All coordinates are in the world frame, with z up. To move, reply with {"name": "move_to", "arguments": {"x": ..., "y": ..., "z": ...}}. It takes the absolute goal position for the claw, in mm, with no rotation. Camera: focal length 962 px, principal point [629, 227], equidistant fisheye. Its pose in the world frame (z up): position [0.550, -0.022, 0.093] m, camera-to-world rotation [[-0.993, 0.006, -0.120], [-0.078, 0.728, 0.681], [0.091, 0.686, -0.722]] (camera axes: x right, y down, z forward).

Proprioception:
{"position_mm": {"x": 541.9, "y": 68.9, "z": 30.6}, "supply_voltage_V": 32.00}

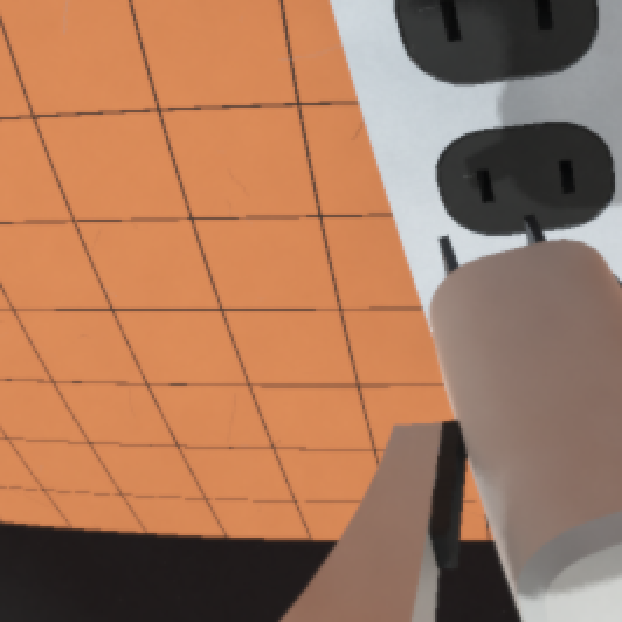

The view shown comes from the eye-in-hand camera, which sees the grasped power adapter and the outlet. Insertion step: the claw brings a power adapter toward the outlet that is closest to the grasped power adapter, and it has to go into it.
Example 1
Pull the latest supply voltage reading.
32.00 V
